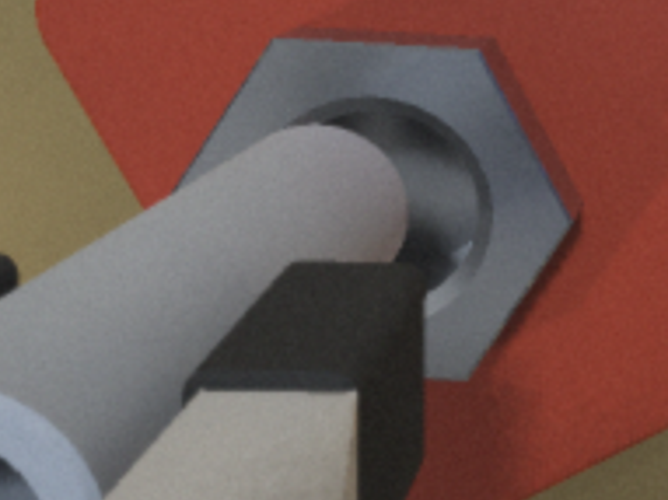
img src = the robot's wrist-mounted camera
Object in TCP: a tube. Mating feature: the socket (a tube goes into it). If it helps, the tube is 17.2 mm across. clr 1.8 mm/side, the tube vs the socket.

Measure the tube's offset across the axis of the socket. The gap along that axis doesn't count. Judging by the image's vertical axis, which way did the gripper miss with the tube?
Up
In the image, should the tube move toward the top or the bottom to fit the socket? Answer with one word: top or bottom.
bottom
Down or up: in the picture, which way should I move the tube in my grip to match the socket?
down
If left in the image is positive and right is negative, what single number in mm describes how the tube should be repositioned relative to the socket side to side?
-2.7 mm
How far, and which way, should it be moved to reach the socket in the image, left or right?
2.7 mm right
